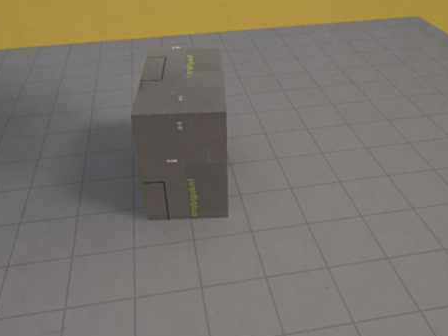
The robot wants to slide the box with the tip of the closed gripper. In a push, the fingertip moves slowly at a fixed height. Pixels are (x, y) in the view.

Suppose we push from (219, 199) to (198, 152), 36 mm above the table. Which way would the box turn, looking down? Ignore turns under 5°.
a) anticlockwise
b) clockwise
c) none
c

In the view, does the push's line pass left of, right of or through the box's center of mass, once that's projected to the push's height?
Through it

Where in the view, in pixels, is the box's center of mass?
(186, 128)
